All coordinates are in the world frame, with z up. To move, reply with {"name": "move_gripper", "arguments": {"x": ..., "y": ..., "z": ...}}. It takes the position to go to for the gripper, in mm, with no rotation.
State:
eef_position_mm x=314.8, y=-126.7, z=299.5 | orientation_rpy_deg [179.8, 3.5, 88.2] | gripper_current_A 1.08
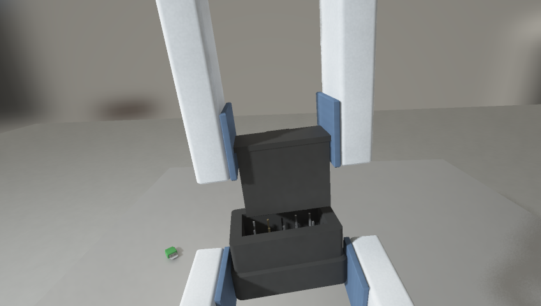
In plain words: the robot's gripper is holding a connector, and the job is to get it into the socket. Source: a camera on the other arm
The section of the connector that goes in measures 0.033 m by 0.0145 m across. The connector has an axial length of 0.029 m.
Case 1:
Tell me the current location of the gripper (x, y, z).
x=314.8, y=-126.7, z=299.5
